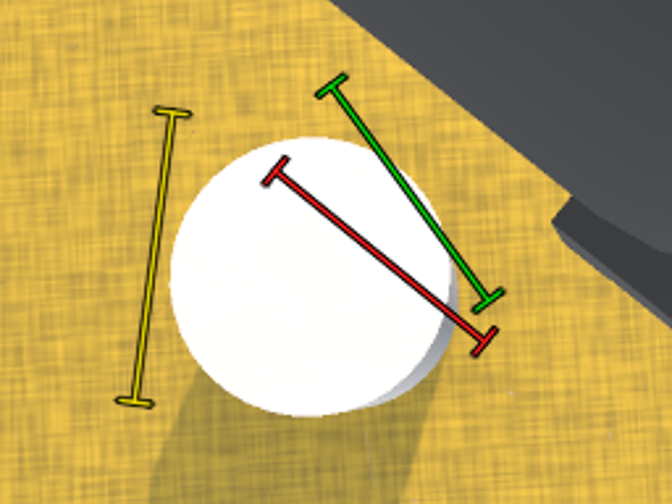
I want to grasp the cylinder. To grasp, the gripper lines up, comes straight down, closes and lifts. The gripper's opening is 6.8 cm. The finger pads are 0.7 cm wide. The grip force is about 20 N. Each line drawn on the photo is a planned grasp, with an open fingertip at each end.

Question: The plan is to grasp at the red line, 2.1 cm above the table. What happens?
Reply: It's held firmly, and lifts cleanly.
